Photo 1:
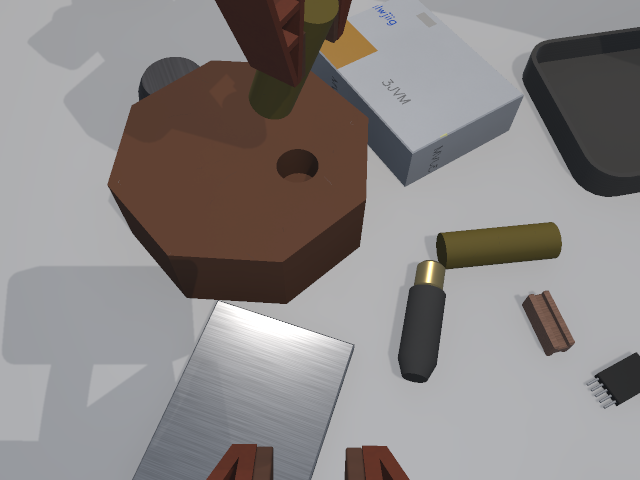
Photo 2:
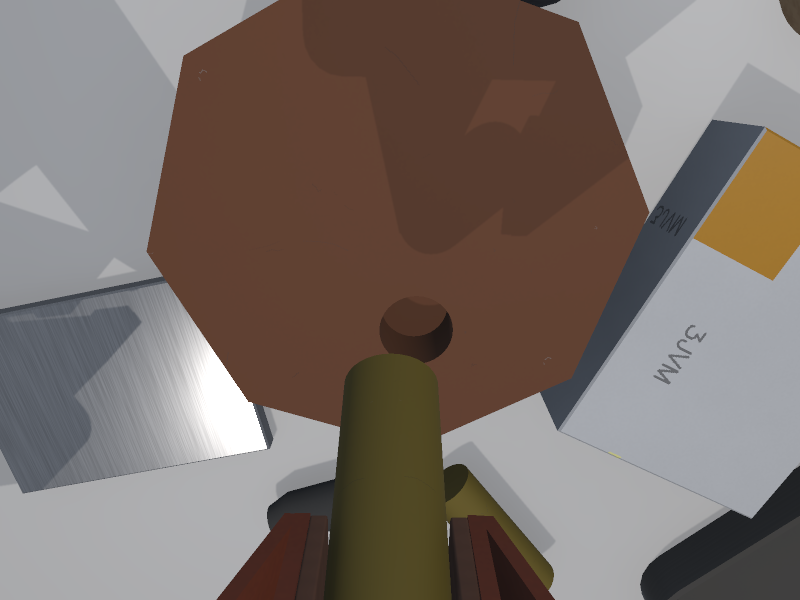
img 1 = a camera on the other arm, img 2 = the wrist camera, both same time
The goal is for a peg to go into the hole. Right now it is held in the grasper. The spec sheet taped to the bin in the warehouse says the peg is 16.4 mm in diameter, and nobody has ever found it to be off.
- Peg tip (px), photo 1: (271, 99)
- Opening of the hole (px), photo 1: (297, 165)
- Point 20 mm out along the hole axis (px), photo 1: (296, 133)
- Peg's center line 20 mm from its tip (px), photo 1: (284, 65)
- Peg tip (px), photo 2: (391, 387)
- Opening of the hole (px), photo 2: (416, 330)
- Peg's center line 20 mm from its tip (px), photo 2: (389, 487)
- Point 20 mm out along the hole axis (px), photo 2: (419, 368)
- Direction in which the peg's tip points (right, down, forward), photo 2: [0.00, -0.64, 0.77]
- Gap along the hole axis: 4.00 cm
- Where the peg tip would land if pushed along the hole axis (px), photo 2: (392, 306)
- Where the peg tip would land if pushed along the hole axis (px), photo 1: (277, 168)
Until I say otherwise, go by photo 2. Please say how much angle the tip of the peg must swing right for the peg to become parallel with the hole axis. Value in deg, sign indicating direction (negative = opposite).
-1
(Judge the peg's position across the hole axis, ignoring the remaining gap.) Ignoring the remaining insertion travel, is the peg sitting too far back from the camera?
No.
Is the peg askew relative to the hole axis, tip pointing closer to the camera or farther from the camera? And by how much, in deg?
19 degrees closer
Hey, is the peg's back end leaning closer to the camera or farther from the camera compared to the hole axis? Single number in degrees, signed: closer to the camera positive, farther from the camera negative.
-19
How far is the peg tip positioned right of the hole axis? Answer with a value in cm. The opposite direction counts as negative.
-0.54
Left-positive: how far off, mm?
5.4 mm
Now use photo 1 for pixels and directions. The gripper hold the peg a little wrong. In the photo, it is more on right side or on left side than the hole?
Left side
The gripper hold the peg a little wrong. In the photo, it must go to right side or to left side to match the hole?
Right side
